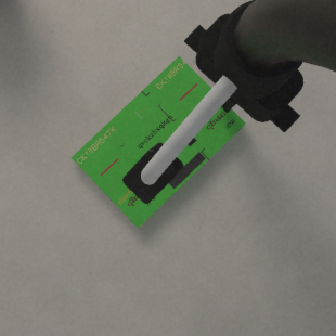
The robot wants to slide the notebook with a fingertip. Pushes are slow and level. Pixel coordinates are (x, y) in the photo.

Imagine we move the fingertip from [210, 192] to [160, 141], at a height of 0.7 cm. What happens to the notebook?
It slides along with almost no turn.
